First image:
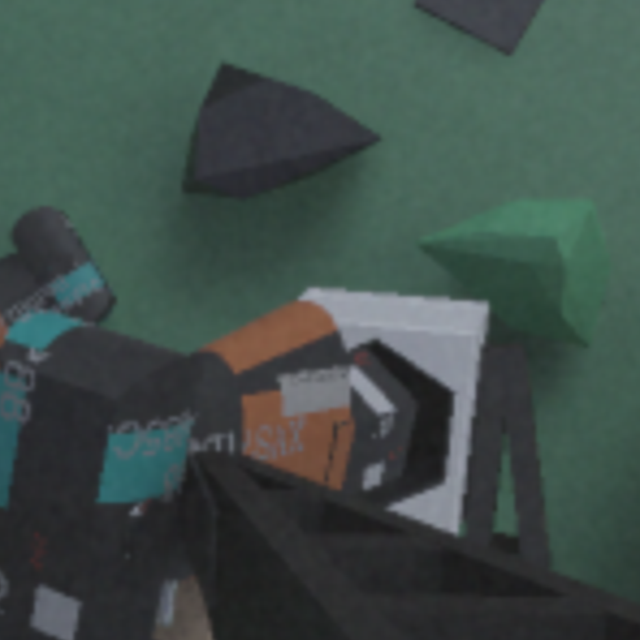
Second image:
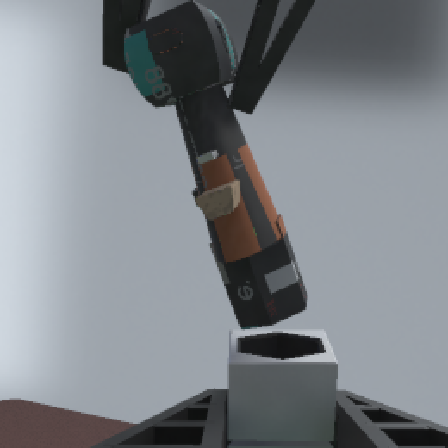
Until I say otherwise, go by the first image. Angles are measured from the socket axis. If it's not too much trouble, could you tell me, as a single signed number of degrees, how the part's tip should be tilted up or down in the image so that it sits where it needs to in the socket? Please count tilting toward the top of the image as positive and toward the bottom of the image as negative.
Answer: +2°

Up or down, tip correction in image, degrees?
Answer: Up 2°

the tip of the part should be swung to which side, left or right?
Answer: left

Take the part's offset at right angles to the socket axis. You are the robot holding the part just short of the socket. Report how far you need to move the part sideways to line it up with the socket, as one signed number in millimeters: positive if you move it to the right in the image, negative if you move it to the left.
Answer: +1.0 mm

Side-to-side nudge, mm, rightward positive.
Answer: 1.0 mm

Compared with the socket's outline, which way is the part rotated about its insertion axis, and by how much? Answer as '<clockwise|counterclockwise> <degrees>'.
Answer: clockwise 7

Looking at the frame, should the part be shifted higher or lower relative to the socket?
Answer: Lower
